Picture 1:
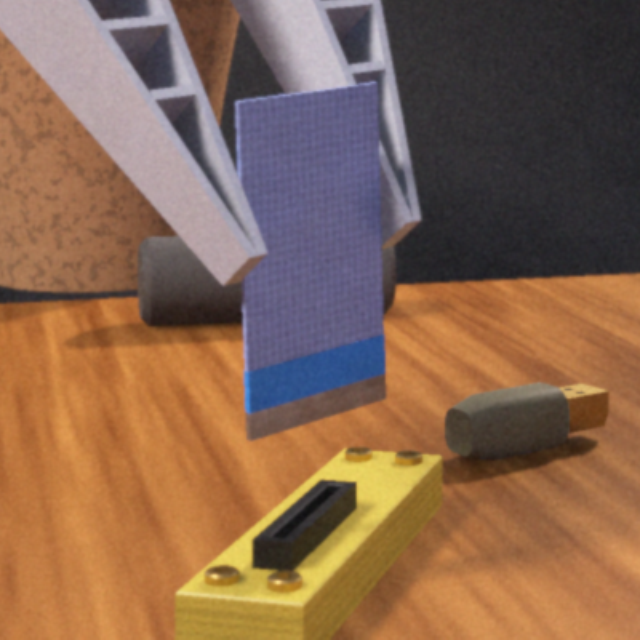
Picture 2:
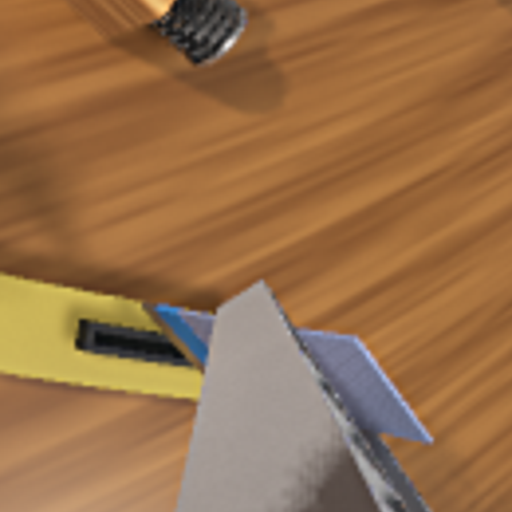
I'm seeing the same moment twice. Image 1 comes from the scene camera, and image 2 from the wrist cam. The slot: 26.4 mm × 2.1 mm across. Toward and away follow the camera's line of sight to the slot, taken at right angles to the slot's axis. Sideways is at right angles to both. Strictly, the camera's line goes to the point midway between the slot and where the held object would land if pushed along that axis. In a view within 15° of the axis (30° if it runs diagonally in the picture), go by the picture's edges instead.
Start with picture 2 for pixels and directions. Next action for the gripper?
Swing the gripped ribbon cable's tail end 5 degrees towards the camera, pivoting on its tip. Twist it 32 degrees counterclockwise, as seen from its tail end. Shift the gripped ribbon cable 0.8 mm down in the image and 2.3 mm away from the camera. Then push it straight in.
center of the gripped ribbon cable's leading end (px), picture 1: (318, 418)
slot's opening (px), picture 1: (307, 509)
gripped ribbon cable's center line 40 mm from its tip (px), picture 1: (310, 148)
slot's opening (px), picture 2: (156, 347)
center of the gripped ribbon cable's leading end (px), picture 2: (183, 350)
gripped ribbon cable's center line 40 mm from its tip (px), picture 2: (352, 385)
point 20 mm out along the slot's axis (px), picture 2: (215, 363)
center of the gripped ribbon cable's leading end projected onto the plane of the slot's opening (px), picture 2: (147, 341)
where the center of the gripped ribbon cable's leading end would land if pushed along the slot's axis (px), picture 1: (319, 505)
